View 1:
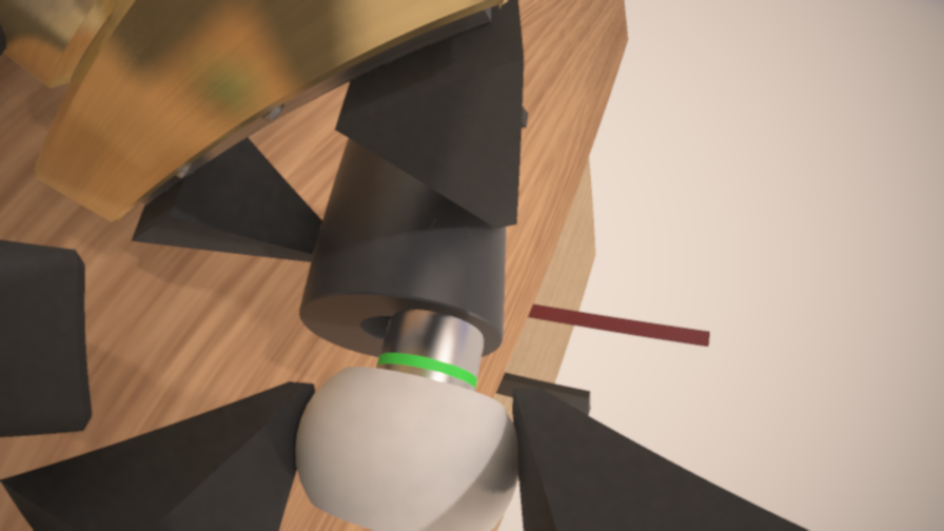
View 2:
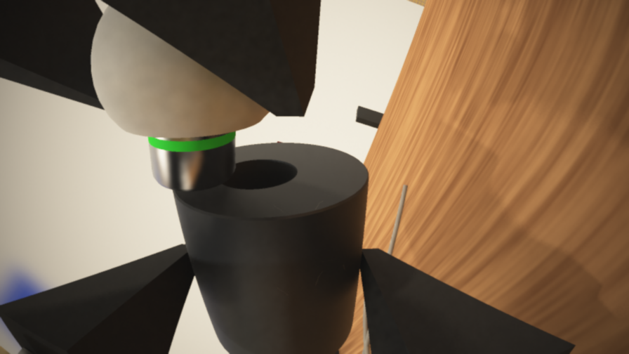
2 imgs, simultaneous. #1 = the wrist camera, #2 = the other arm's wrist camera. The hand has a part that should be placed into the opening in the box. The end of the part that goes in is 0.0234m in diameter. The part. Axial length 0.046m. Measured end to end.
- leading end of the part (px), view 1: (437, 328)
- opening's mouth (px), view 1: (402, 331)
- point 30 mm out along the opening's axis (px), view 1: (389, 439)
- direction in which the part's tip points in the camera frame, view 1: [0.19, -0.86, 0.47]
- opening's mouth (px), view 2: (257, 172)
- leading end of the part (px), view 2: (193, 171)
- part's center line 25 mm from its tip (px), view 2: (191, 79)
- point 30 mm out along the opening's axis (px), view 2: (251, 67)
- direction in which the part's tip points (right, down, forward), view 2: [-0.11, 0.90, 0.42]
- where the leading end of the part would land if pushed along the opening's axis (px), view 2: (195, 182)
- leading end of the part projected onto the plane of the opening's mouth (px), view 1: (438, 315)

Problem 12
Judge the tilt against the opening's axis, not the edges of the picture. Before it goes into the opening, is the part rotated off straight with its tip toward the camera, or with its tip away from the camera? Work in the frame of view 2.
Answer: It's rotated with its tip away from the camera.

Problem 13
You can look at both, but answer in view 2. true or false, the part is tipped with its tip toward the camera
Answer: false

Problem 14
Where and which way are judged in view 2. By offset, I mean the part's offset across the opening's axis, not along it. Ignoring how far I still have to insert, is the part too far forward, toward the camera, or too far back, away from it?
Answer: It's too far forward.

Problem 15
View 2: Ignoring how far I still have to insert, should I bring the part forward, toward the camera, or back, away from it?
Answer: I should bring it back.

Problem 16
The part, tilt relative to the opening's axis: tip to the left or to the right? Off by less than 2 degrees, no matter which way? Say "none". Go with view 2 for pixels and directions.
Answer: left

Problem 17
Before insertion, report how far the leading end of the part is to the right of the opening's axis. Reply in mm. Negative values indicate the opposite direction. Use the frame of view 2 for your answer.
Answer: -18

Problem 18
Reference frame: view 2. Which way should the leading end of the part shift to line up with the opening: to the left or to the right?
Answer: right
